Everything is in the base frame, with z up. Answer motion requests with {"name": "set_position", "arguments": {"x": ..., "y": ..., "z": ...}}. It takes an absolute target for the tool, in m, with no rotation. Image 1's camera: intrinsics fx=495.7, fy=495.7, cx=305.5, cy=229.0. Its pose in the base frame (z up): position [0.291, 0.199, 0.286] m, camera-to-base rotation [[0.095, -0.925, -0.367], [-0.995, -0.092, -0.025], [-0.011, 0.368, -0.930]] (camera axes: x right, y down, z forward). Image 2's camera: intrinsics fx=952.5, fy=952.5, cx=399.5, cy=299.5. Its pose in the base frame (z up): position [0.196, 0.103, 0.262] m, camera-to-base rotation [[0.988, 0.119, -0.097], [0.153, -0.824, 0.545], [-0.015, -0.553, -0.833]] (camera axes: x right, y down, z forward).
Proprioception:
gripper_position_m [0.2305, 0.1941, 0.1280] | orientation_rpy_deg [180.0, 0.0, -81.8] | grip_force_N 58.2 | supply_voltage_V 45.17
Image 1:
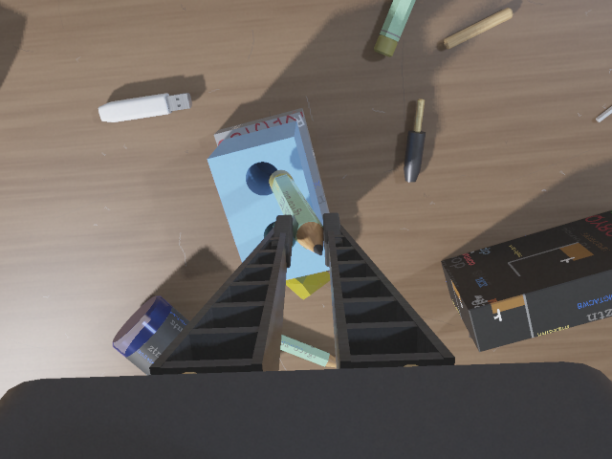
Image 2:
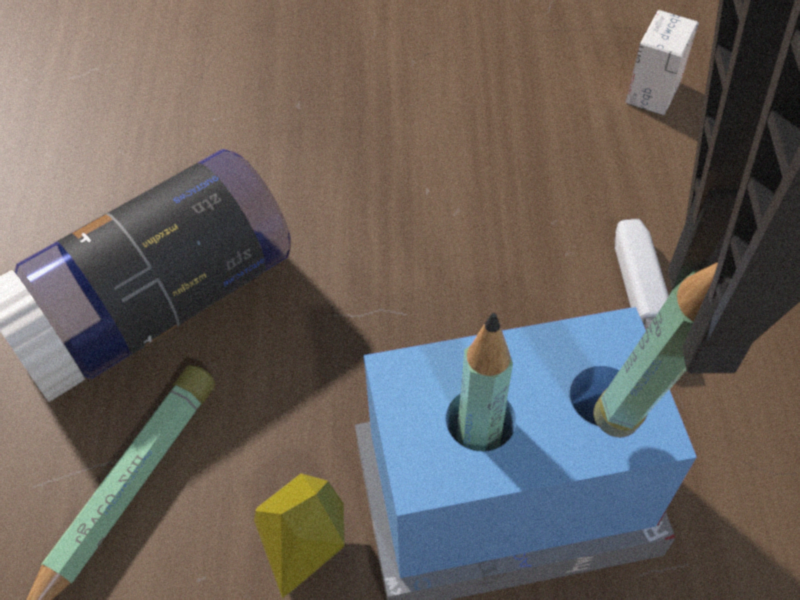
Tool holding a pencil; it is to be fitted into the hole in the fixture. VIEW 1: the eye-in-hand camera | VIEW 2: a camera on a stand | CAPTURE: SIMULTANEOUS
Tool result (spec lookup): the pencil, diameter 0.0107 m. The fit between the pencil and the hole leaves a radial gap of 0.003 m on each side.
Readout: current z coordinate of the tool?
0.1280 m
